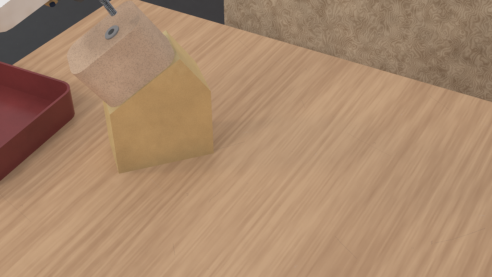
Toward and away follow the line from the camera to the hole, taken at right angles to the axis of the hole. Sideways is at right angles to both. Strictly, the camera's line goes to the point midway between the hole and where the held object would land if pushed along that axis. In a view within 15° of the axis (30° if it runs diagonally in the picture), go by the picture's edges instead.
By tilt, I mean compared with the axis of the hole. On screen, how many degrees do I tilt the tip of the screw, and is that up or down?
7.3°, up

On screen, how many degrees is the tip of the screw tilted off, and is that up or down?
7.3°, down

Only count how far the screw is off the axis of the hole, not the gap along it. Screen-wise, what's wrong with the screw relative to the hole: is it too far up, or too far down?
It's too far up on the screen.

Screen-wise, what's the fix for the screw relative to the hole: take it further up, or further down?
Take it further down on the screen.

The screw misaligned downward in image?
No

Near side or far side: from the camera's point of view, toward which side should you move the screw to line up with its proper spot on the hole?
Far side

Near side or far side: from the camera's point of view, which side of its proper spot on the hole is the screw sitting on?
Near side

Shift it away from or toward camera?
Away
